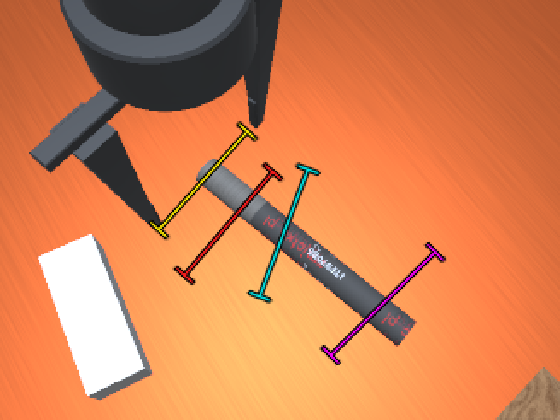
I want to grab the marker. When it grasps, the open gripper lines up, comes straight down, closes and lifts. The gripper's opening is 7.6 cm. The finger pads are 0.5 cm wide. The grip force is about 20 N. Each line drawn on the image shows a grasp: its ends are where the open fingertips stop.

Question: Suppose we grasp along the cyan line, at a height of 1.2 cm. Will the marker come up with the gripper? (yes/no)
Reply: no
